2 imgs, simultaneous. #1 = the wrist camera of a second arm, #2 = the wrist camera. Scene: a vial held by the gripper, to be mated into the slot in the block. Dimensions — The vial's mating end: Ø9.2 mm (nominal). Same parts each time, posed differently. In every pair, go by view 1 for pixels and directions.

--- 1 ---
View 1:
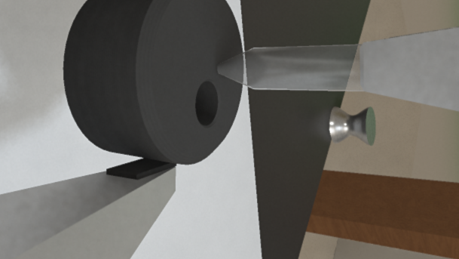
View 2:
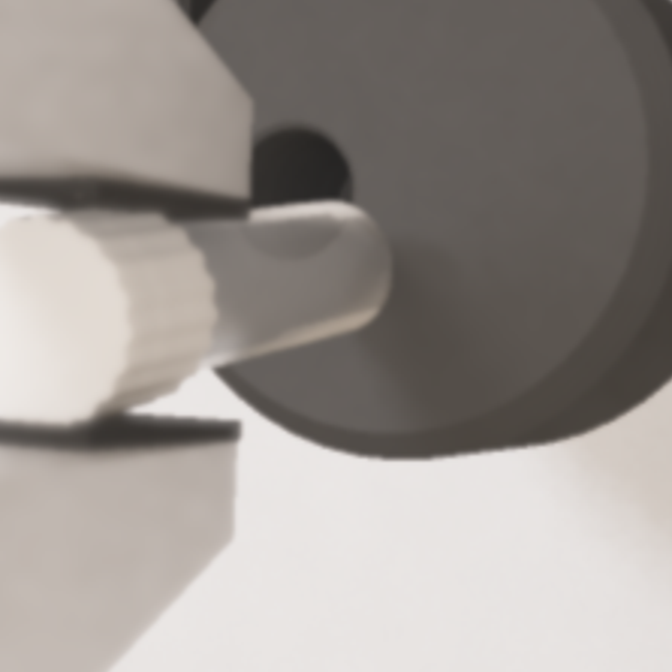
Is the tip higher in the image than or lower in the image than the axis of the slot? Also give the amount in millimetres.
Higher, 8 mm
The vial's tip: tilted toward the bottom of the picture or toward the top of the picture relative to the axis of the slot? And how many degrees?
Down, 1°
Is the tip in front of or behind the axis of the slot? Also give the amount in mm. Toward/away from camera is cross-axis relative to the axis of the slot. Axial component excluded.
Behind, 4 mm
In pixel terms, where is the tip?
(219, 68)
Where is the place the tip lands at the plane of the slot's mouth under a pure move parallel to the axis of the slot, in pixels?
(218, 68)

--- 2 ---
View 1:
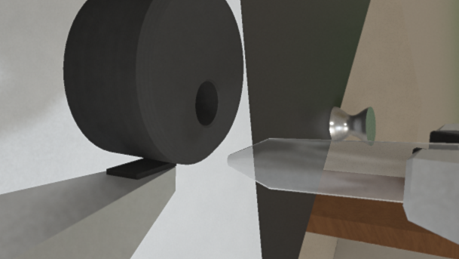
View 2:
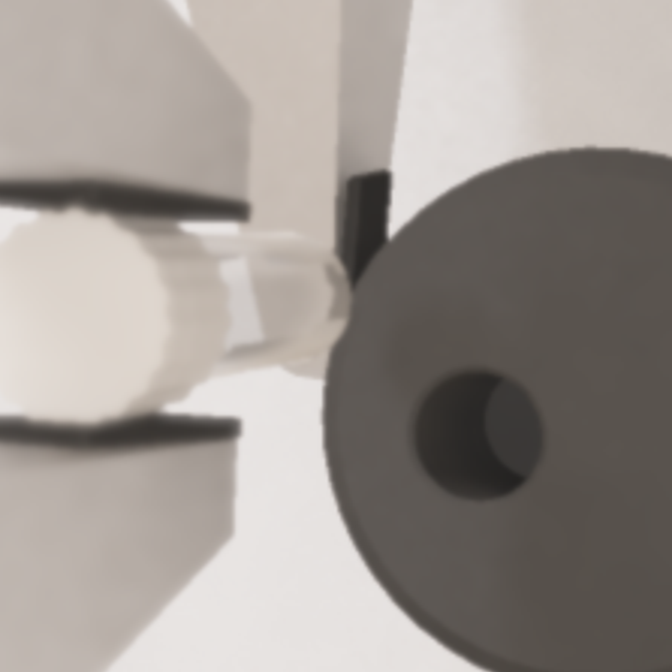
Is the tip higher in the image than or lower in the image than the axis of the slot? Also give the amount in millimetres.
Lower, 11 mm
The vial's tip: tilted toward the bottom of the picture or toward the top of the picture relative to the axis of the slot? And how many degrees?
Down, 5°
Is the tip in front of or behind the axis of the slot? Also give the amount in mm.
In front, 8 mm
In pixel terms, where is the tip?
(229, 160)
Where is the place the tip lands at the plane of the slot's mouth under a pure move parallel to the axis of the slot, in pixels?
(183, 153)

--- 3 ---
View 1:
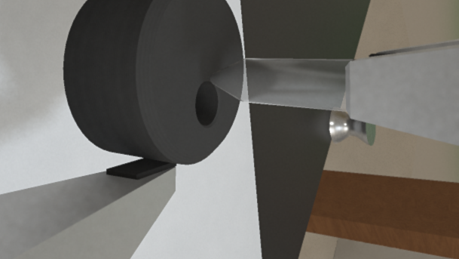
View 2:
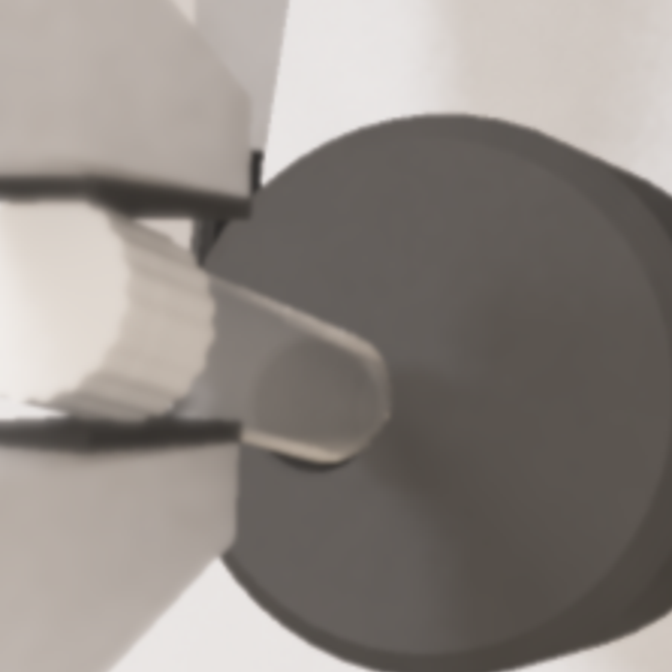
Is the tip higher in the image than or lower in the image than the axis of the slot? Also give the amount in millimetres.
Higher, 6 mm
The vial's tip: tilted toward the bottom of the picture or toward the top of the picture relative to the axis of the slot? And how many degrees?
Up, 1°
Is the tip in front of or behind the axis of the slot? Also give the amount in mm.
In front, 1 mm
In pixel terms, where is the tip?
(213, 78)
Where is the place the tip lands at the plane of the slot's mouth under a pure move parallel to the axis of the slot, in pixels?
(207, 78)

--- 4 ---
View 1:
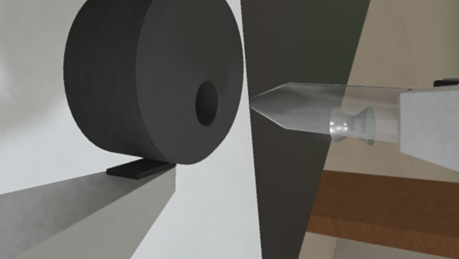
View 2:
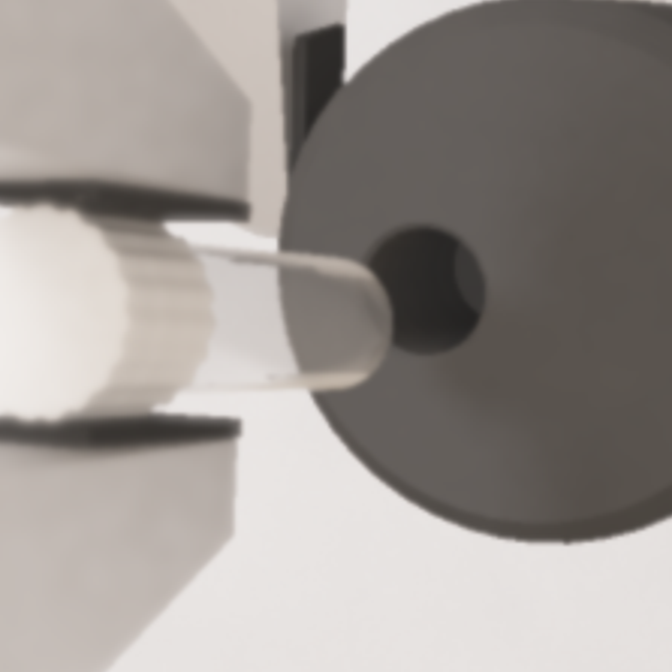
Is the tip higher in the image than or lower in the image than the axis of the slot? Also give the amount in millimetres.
Higher, 1 mm
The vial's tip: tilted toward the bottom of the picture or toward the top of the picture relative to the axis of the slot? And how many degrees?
Up, 1°
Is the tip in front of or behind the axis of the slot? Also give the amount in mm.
Behind, 1 mm
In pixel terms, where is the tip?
(252, 102)
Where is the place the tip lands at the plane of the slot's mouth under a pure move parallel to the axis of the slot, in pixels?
(211, 100)
